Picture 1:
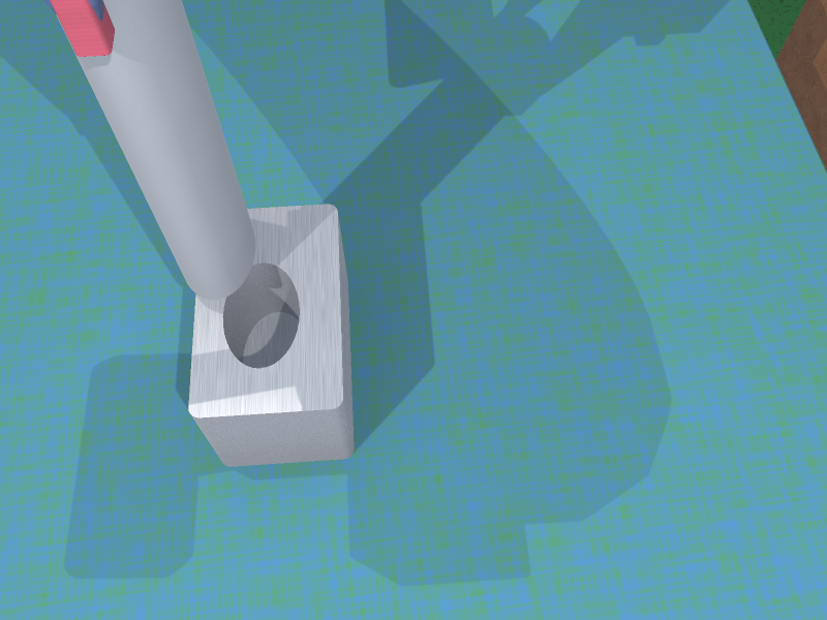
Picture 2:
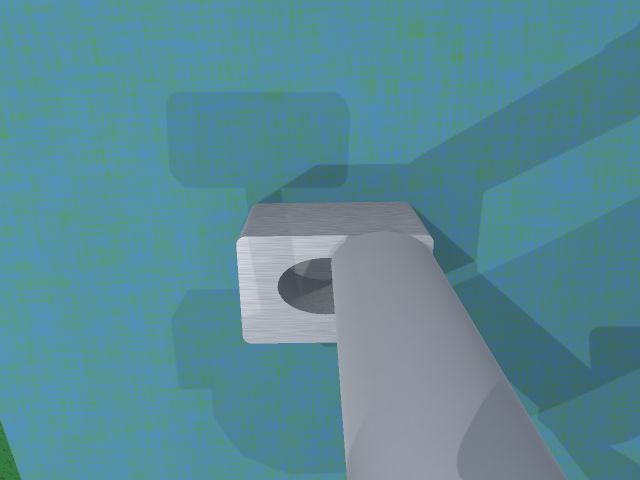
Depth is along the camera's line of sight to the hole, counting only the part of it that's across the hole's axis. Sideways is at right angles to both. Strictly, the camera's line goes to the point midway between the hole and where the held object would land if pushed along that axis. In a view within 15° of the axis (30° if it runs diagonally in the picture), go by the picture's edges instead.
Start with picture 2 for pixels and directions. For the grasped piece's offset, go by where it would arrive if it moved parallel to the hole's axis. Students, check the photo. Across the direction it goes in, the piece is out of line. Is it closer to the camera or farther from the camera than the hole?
Closer
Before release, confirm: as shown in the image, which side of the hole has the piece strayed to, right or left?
Right
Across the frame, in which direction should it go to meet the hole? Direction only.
left
